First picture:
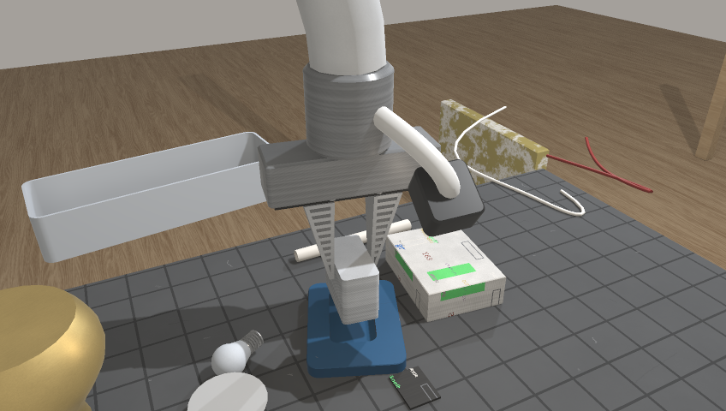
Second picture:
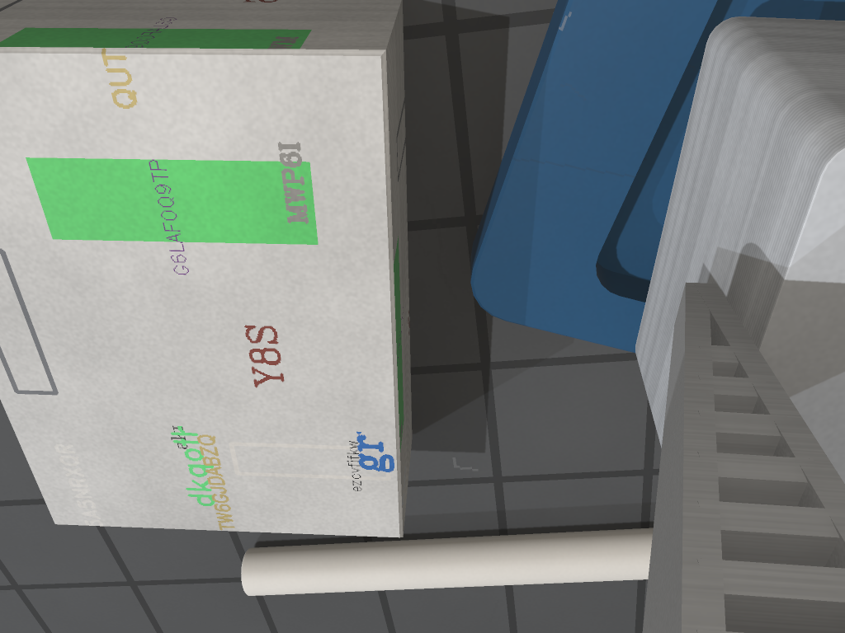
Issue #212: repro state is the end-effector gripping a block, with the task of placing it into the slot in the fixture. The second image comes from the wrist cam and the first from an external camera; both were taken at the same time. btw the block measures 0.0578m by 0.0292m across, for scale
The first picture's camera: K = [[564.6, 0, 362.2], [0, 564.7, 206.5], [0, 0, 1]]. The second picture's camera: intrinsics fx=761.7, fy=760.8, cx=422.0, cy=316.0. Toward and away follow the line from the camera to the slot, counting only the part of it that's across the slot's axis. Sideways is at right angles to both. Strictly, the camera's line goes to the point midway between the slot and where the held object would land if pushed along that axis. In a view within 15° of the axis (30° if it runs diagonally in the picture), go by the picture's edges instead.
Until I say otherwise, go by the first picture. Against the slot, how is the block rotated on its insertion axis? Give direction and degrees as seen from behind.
Anticlockwise 13.2°

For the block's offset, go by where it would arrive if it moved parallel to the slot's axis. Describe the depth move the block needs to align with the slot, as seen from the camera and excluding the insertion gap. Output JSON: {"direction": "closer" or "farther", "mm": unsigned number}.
{"direction": "closer", "mm": 7.6}

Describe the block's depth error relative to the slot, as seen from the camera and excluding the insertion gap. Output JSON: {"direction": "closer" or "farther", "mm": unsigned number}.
{"direction": "farther", "mm": 7.6}

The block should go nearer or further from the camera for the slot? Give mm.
Nearer, 7.6 mm.
